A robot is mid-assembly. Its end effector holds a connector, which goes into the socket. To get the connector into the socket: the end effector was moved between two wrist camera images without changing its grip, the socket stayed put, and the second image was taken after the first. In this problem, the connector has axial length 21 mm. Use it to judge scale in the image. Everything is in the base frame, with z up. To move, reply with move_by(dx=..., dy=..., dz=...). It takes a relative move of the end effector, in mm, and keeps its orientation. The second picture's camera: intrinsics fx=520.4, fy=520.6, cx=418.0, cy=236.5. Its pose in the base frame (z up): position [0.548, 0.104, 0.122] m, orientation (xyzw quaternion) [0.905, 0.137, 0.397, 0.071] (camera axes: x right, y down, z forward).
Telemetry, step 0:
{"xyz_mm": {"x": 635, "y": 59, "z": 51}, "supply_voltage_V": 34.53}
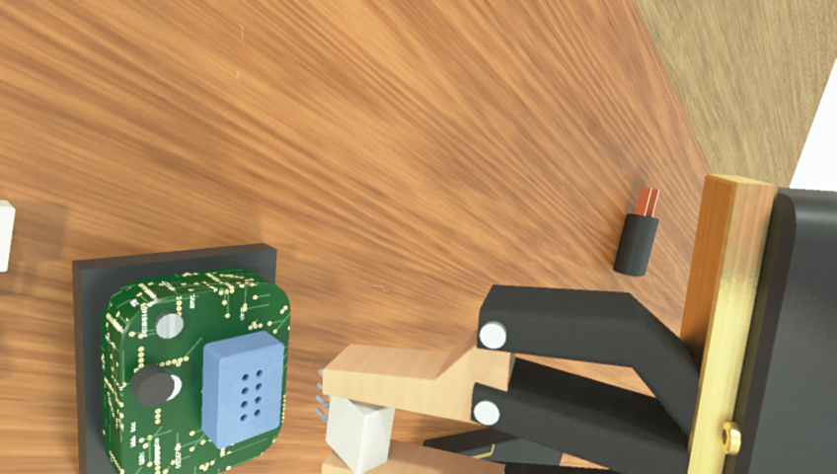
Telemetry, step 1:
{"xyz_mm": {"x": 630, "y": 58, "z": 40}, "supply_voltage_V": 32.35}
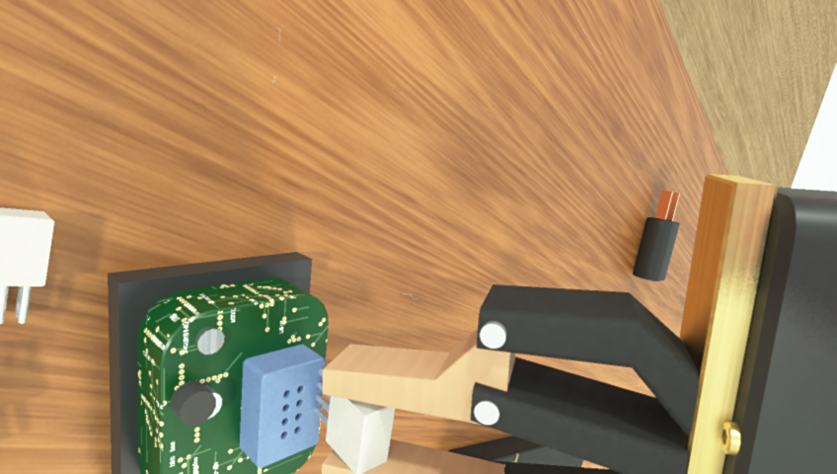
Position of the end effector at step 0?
{"x": 635, "y": 59, "z": 51}

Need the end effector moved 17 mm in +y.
move_by(dx=0, dy=17, dz=0)
